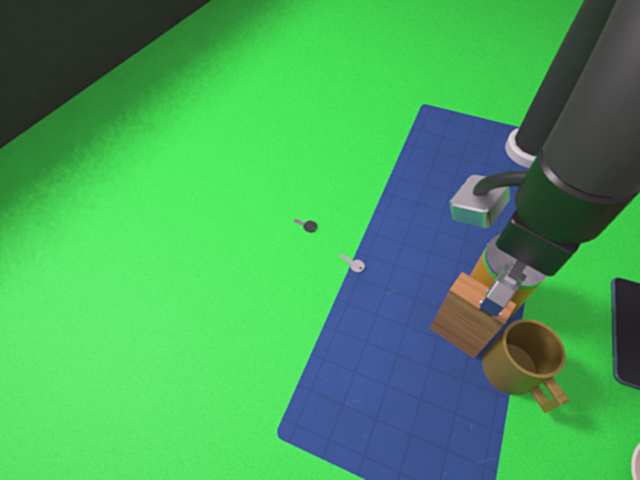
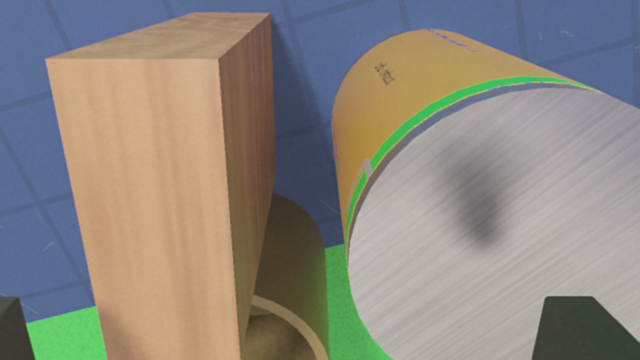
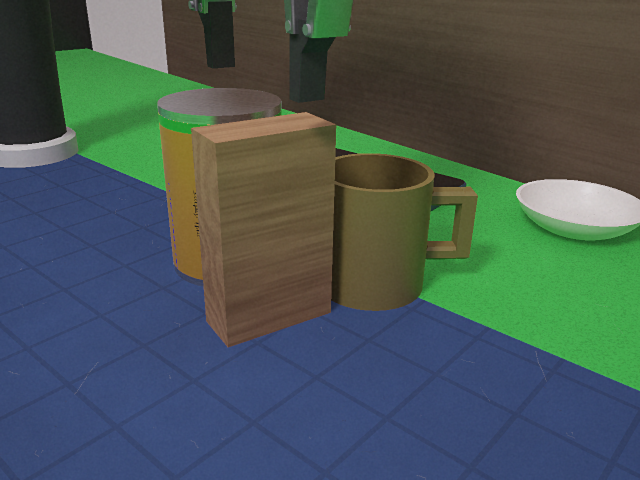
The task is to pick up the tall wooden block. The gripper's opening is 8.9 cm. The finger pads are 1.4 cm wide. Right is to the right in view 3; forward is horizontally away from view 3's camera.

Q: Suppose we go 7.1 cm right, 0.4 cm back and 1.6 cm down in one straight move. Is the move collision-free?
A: Yes
